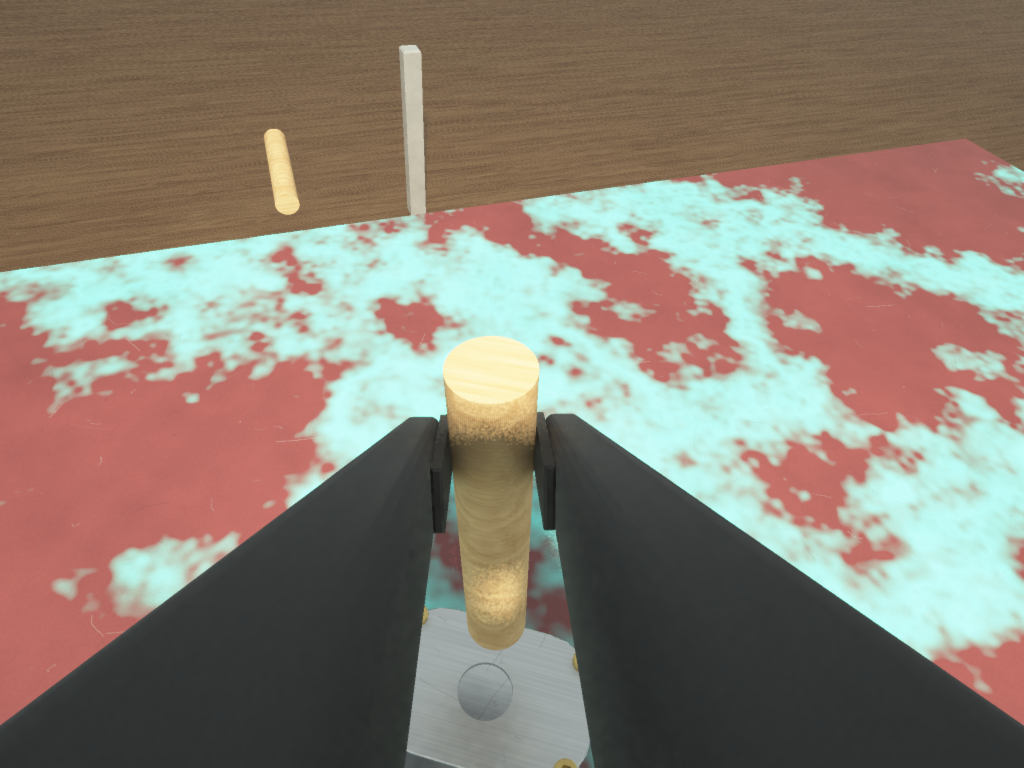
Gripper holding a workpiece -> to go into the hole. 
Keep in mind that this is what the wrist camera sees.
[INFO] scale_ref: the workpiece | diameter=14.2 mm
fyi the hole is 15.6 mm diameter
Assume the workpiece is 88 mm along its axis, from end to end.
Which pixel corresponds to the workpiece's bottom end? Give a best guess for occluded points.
(496, 621)
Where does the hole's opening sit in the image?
(485, 690)
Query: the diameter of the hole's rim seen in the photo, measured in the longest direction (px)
59
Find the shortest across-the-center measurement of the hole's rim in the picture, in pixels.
55
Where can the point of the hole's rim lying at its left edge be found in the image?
(457, 687)
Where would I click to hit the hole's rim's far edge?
(488, 662)
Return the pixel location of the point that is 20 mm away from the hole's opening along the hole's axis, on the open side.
(488, 664)
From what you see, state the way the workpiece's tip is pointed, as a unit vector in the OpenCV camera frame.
[-0.01, 0.69, 0.72]
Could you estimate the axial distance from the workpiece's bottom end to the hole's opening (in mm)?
34.9
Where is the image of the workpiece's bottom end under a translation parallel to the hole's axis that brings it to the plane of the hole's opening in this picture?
(489, 673)
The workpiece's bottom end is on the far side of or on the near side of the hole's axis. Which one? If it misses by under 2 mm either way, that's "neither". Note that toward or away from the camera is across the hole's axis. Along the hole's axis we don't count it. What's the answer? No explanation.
Far side
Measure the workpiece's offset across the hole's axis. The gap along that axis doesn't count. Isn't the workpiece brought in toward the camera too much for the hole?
No
